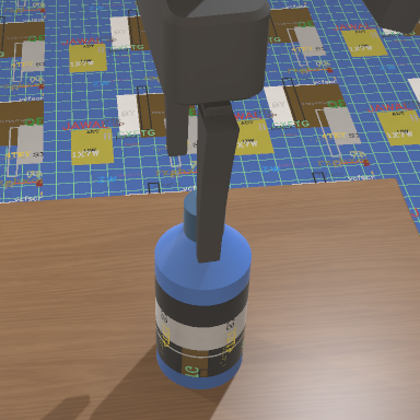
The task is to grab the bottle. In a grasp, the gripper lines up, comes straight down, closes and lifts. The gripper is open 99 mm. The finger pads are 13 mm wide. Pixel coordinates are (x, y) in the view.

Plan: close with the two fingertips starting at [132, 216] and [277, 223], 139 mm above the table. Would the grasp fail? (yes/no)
no
